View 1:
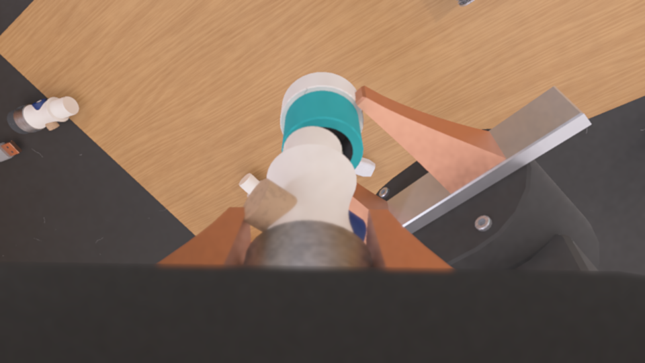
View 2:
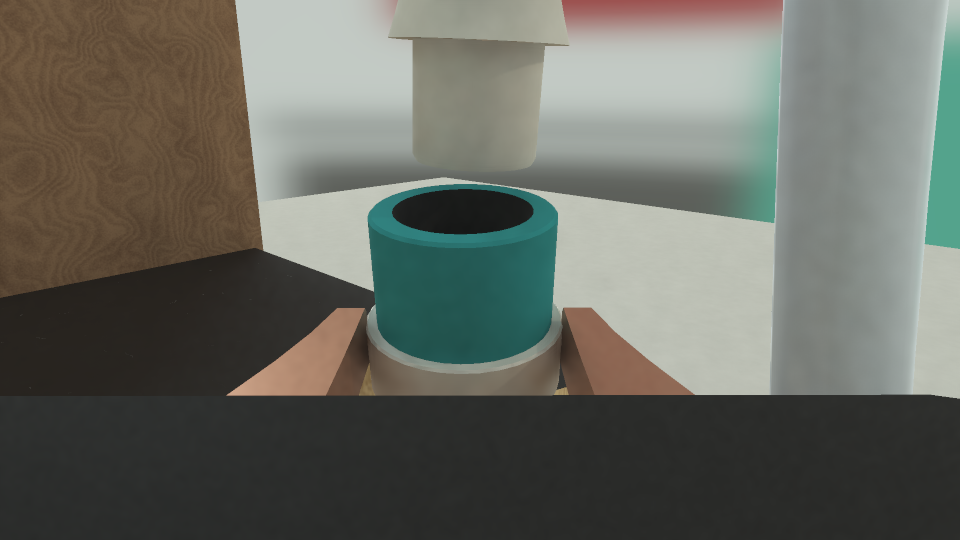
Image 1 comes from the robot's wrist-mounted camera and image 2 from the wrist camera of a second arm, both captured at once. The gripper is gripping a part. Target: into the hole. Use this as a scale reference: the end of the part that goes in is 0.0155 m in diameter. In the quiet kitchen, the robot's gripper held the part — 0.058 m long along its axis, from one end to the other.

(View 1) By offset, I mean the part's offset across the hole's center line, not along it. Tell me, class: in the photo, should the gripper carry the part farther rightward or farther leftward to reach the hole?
It should carry it farther rightward.

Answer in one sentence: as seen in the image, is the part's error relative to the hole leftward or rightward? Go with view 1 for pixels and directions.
Its error is leftward.

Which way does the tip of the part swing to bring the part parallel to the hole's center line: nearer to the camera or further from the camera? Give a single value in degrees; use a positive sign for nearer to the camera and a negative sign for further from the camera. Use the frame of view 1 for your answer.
+4.2

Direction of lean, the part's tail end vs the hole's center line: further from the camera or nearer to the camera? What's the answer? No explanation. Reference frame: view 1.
Nearer

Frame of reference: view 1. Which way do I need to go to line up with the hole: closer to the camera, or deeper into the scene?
Deeper into the scene.

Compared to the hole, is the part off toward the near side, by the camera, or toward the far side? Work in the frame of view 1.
Toward the near side, 4.3 mm.

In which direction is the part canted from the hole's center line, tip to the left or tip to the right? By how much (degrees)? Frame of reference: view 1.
0.6 deg right
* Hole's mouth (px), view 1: (322, 152)
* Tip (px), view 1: (312, 151)
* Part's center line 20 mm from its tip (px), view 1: (311, 199)
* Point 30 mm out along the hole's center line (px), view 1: (324, 234)
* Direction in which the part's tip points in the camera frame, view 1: [0.01, -0.61, 0.79]
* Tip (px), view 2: (473, 160)
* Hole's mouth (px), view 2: (463, 209)
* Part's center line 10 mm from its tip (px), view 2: (477, 76)
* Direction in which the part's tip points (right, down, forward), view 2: [-0.04, 0.93, 0.37]
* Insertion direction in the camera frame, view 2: [0.01, 0.90, 0.43]
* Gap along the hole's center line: 4.9 mm
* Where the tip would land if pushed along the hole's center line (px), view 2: (474, 197)
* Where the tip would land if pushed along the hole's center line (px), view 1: (312, 140)
